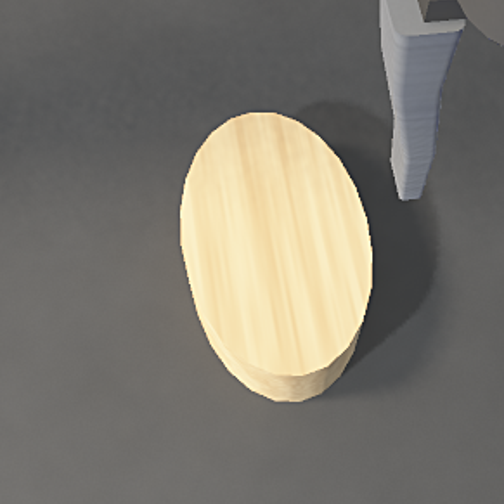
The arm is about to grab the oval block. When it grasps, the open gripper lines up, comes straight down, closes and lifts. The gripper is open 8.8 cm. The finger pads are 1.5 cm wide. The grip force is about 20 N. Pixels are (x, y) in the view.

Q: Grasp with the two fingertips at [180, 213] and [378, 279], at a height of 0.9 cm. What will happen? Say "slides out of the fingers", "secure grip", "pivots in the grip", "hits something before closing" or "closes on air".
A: secure grip
